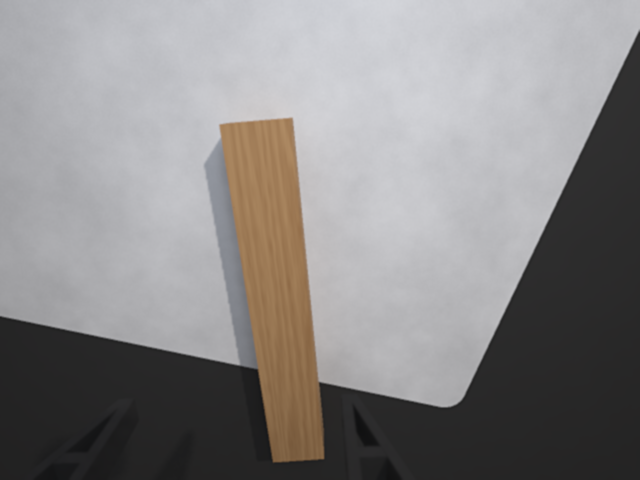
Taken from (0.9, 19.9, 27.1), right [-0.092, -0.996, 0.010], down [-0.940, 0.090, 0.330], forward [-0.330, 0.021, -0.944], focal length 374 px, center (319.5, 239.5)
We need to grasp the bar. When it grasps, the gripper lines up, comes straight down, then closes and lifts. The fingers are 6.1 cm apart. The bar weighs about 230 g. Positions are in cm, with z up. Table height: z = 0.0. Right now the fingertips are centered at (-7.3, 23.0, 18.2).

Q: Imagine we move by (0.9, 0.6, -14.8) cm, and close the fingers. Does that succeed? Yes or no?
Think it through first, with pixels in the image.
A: Open fingertips: (224, 230) and (316, 228)
Their height above the table: 3.4 cm
Way in: clear.
Between the pads: nothing. They close 0.3 cm short of it.
Answer: No
